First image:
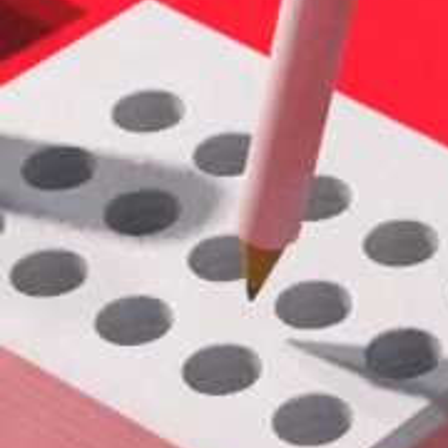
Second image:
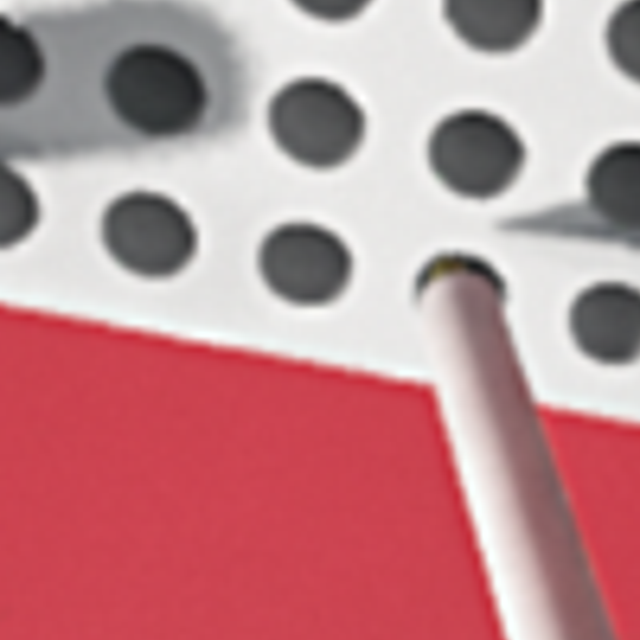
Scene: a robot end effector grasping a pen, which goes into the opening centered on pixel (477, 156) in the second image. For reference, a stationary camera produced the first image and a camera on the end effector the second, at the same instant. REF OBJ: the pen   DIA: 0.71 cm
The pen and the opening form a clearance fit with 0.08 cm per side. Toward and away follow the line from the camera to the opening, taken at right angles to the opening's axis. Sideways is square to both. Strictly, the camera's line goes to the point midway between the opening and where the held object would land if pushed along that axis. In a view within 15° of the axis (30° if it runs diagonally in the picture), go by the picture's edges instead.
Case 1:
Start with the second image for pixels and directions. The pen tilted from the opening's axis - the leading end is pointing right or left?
Left

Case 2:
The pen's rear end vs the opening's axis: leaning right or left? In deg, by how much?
15° right

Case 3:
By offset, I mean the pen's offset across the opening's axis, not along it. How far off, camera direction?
7.7 mm too far from the camera.

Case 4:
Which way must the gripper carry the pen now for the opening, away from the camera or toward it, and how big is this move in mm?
Toward the camera, 7.7 mm.

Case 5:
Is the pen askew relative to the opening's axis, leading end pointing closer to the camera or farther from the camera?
Farther
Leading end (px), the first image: (250, 299)
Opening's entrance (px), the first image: (315, 303)
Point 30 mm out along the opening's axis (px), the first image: (285, 89)
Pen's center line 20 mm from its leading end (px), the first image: (279, 175)
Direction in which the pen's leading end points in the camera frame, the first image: [-0.31, 0.70, 0.65]
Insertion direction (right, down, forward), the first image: [-0.03, 0.80, 0.60]
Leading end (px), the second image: (442, 253)
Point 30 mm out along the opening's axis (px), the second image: (413, 311)
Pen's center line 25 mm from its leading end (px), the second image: (481, 379)
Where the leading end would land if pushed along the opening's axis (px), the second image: (451, 229)
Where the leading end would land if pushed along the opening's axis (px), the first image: (255, 333)

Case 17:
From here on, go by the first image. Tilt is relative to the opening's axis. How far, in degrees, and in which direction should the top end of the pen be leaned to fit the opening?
14° to the left

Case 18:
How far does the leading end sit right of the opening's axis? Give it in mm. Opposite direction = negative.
-6.8

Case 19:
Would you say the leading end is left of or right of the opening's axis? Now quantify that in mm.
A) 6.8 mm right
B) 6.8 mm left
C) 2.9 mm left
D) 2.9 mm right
B
